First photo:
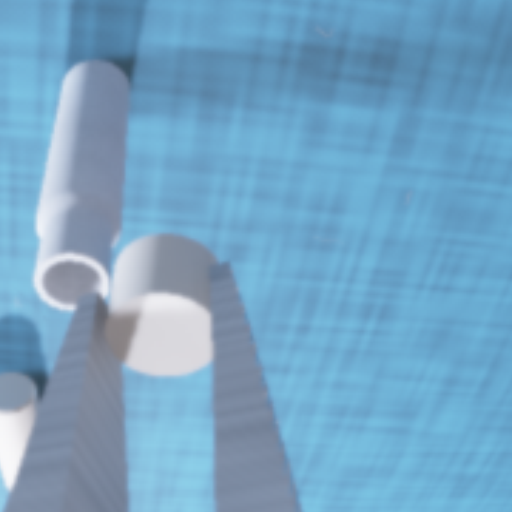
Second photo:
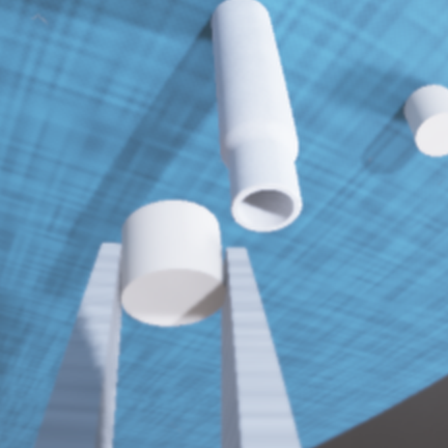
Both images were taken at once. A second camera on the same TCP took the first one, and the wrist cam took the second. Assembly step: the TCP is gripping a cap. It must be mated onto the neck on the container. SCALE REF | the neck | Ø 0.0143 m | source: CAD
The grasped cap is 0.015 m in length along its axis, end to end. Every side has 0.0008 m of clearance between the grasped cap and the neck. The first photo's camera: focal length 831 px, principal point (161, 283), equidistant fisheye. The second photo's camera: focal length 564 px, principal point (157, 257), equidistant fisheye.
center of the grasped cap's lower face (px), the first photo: (168, 274)
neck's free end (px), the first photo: (72, 283)
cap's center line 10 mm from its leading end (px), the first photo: (164, 314)
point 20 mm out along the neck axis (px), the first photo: (63, 360)
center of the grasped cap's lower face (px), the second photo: (169, 232)
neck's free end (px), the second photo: (266, 209)
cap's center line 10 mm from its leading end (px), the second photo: (172, 274)
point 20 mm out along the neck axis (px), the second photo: (275, 291)
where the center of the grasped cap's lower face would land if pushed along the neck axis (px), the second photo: (170, 210)
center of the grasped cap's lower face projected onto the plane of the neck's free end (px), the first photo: (168, 253)
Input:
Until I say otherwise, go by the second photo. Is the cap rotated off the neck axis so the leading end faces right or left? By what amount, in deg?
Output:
4° left
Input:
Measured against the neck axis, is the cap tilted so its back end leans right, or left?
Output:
right
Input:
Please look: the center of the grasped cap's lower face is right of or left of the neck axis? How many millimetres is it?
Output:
19.3 mm left
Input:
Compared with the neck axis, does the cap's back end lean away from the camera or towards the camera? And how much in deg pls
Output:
1° away
